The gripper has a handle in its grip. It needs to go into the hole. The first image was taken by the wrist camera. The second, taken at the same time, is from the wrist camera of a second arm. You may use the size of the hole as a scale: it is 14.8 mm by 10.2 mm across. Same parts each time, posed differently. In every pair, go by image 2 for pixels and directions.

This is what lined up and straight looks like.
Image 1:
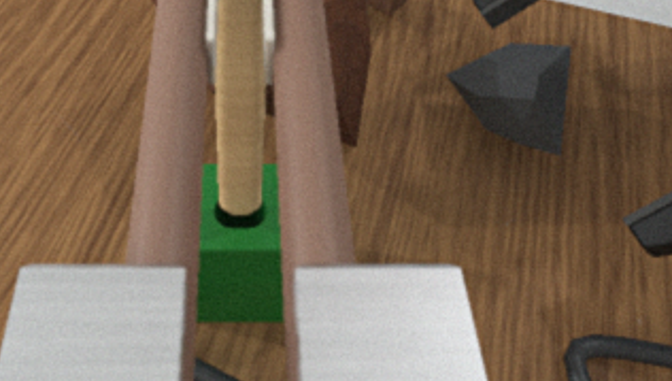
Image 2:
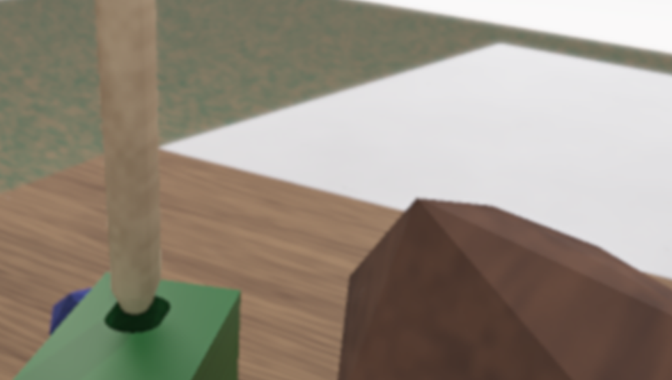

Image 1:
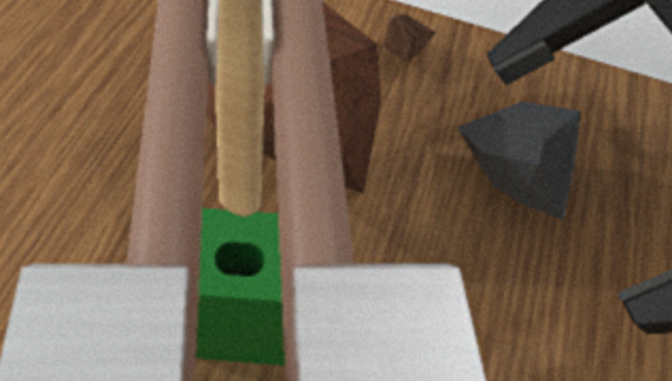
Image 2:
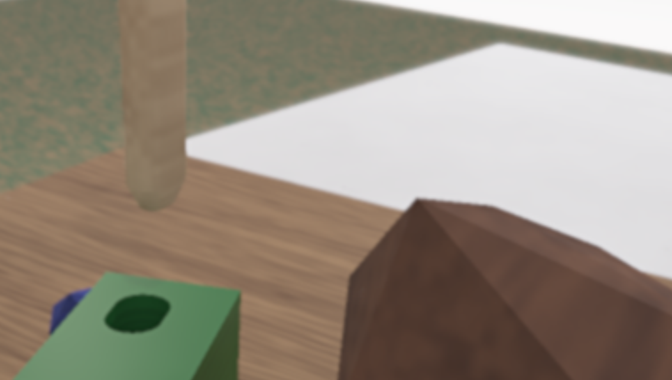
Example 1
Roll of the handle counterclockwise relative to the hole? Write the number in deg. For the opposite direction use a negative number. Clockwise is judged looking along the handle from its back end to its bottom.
-15

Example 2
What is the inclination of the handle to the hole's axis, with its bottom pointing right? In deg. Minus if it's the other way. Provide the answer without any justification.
0

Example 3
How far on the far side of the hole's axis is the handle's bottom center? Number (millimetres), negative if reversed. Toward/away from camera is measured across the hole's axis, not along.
-1

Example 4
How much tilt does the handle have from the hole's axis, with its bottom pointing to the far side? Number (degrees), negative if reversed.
0

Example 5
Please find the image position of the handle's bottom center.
(157, 203)

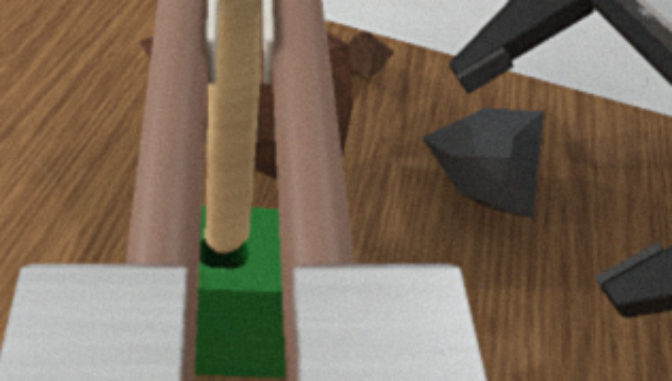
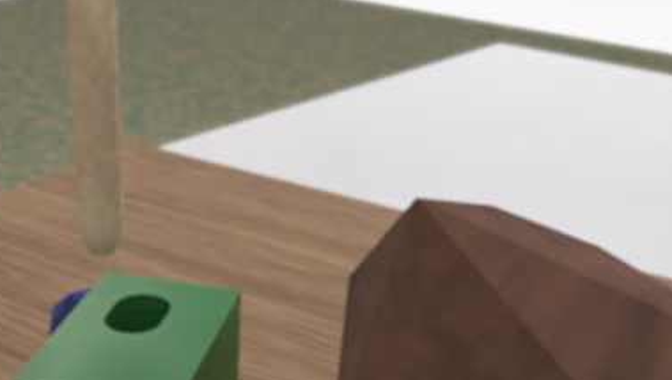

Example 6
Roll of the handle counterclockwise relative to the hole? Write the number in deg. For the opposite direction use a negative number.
+19

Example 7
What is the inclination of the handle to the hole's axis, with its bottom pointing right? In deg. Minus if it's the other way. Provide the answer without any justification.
-1

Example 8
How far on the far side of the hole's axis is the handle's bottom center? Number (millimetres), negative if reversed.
+2

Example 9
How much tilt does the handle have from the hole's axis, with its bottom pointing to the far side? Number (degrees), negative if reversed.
-2

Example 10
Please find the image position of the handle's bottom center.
(102, 247)

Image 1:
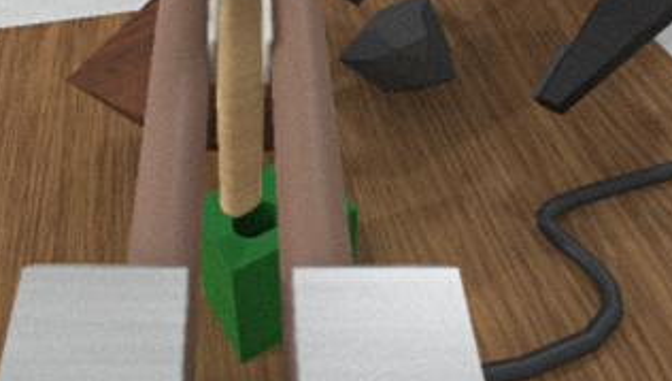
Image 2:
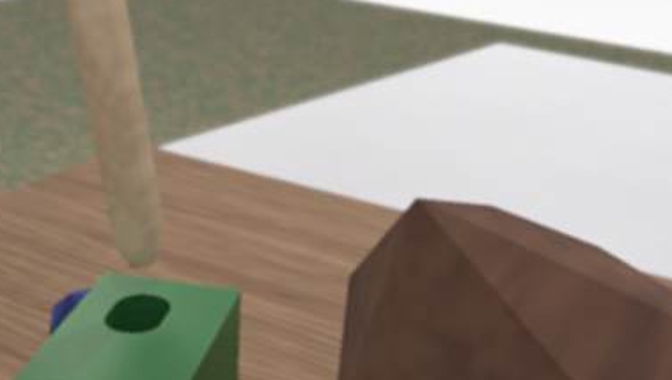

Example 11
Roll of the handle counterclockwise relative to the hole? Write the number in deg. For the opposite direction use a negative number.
-1

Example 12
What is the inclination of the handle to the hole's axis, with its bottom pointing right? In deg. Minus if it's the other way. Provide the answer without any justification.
+8

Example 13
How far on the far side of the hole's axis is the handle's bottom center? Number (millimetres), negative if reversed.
+4

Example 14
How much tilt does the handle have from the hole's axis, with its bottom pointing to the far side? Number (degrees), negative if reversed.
-4

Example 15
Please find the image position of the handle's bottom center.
(144, 260)

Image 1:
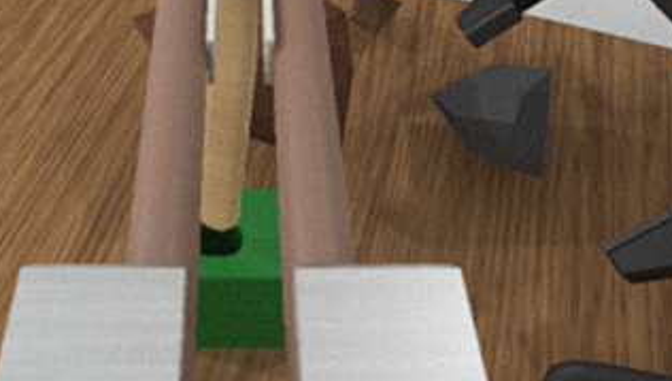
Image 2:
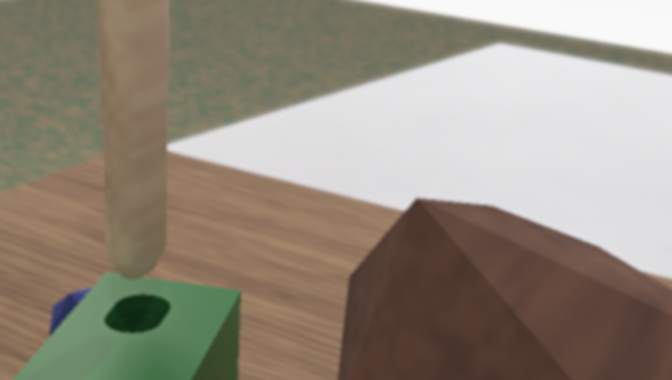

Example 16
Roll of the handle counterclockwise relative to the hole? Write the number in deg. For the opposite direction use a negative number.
-18

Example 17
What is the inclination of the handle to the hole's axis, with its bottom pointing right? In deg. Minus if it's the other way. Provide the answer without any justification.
-1

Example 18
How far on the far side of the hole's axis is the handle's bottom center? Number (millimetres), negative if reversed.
0

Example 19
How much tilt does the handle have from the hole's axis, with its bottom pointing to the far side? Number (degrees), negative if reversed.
+5

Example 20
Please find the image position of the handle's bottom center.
(137, 270)
